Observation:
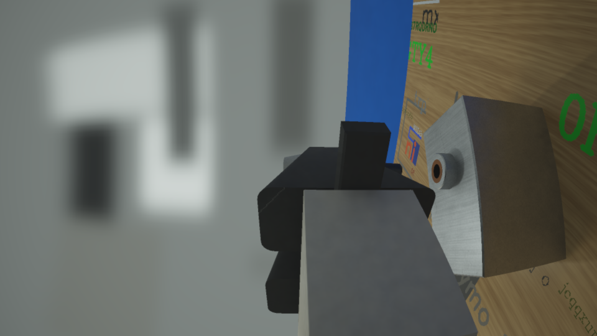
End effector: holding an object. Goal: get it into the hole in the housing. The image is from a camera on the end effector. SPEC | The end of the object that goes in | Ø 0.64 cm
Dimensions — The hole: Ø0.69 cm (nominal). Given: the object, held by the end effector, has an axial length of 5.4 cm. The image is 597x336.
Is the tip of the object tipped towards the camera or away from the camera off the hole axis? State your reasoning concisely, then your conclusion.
If it were straight, the object would be seen about 69° from end-on
It's seen about 75° from end-on
Its tail end leans 75 - 69 = 6° away from the camera, so its tip points towards the camera
Final answer: towards
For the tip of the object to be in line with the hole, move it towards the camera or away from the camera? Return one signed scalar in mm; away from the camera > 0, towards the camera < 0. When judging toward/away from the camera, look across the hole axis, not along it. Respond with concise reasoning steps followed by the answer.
Tip at (401, 170), hole at (436, 171)
Gap along the axis ≈ 18.8 mm
Pushed straight in, it lands at (436, 171)
Its miss has a component of 0.2 px away from the camera
Scale that way ≈ 0.95 px/mm
Offset = 0.2 / 0.95 = 0.2 mm
Final answer: -0.2
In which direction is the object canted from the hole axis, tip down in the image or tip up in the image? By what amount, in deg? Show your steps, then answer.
Tip at (401, 170)
50 mm back along its center line: (292, 164)
If it were straight, that would be at (292, 169)
The difference has a component of 4.6 px up in the image
At about 2.24 px/mm, that's 4.6 / 2.24 = 2.1 mm
Its tail end leans asin(2.1 / 50) = 2° that way, so its tip points down in the image
Final answer: down, 2 degrees
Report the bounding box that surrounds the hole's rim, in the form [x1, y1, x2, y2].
[433, 164, 440, 178]
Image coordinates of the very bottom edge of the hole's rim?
(436, 178)
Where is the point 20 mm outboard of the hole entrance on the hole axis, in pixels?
(398, 170)
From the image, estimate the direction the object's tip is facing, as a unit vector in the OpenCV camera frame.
[0.99, 0.05, -0.09]
